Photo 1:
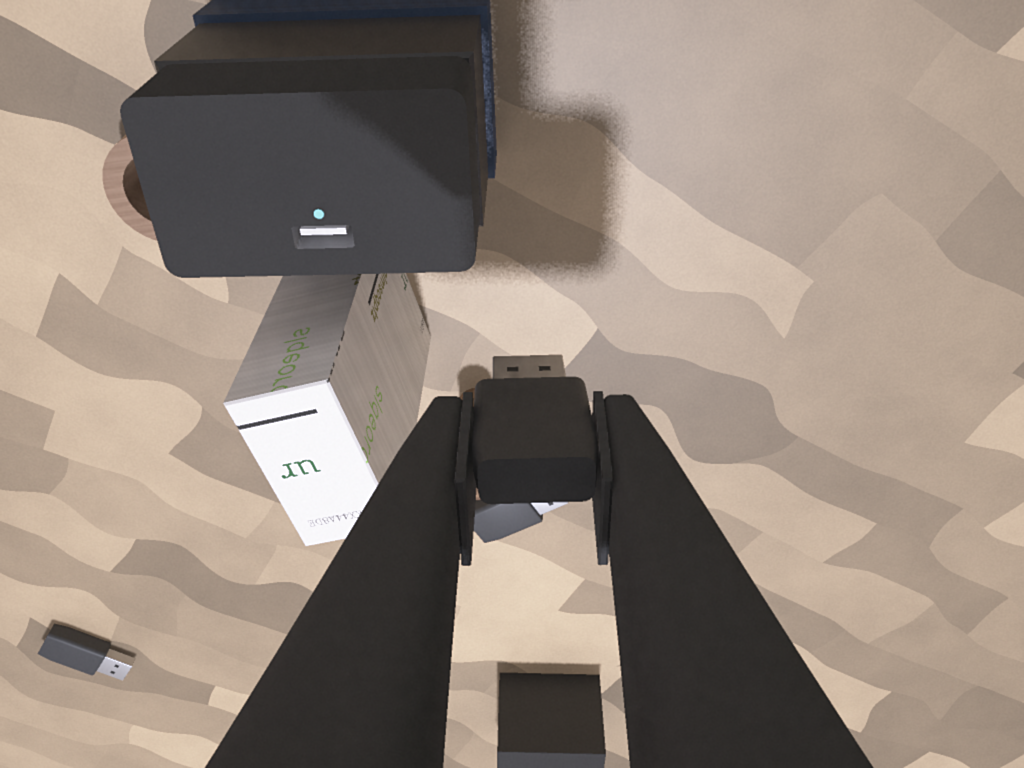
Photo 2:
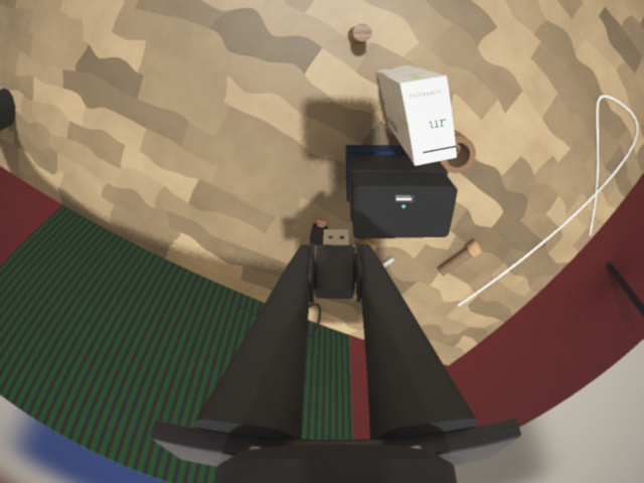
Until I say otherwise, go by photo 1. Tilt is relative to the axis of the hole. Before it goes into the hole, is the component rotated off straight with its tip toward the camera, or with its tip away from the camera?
It's rotated with its tip away from the camera.

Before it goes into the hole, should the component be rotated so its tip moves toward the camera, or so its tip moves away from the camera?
It should be rotated so its tip moves toward the camera.

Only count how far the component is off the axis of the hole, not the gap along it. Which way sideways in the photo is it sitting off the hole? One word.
right

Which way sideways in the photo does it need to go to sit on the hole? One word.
left

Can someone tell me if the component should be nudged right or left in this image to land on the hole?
It should be nudged left.
